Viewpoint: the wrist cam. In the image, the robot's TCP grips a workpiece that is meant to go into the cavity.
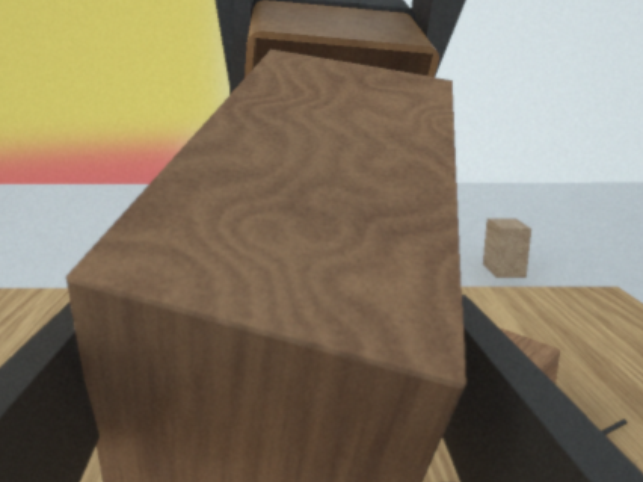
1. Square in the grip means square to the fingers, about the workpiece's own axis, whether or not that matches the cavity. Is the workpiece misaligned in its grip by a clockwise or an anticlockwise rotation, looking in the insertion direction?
Clockwise
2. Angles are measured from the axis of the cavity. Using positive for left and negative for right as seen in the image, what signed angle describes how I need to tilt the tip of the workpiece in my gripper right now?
14°
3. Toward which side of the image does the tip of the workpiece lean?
Right
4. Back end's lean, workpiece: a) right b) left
b
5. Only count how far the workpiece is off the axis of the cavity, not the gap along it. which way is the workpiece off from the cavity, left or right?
right
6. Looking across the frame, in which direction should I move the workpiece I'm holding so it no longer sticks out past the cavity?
To the left.
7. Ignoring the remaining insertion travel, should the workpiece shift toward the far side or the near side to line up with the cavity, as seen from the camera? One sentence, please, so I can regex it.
It should shift toward the near side.
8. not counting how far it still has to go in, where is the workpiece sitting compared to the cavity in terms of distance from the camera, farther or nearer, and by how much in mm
farther, 2.0 mm
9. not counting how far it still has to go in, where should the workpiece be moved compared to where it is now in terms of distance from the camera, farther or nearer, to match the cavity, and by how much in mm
nearer, 2.0 mm
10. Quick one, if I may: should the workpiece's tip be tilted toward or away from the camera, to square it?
Toward
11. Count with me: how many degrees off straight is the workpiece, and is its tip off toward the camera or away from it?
4 degrees, away from the camera.
